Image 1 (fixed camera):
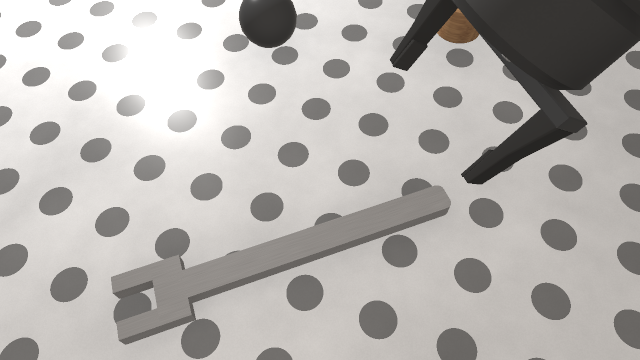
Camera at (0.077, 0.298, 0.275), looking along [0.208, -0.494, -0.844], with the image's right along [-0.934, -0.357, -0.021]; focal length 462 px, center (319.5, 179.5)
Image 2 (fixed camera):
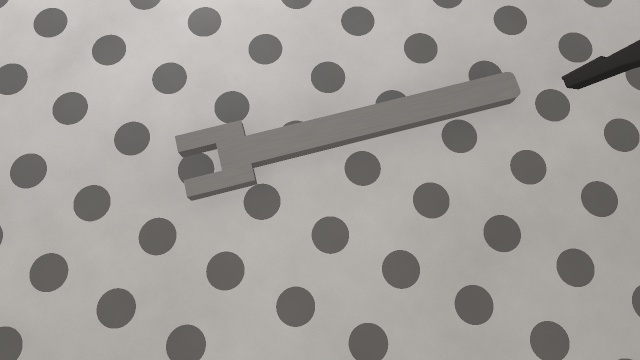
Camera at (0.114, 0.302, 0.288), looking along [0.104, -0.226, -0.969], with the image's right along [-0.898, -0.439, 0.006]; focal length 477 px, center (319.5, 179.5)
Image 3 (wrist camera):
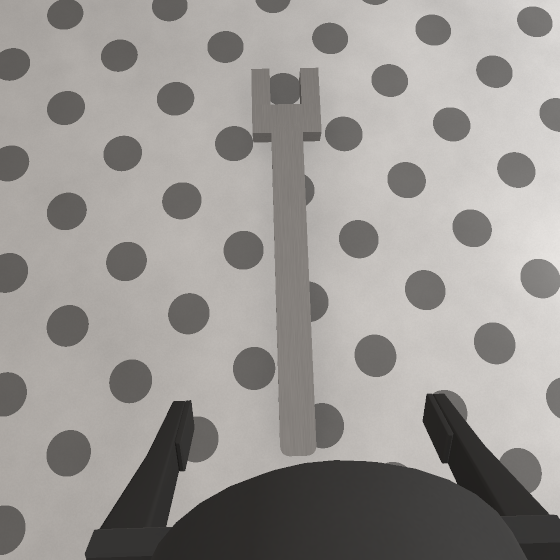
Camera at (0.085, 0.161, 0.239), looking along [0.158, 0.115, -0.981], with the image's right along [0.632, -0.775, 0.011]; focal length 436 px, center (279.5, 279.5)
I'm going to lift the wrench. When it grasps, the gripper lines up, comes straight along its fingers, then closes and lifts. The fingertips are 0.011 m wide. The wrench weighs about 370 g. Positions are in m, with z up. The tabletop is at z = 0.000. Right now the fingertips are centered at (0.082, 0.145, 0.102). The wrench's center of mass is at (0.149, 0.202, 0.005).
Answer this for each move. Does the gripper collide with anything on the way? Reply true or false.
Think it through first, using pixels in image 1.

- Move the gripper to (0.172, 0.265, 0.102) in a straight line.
Path of the gripper's tip: (431, 118) to (134, 279)
Height above the table: 0.102 m to 0.102 m
Nothing is in the way.
Answer: false
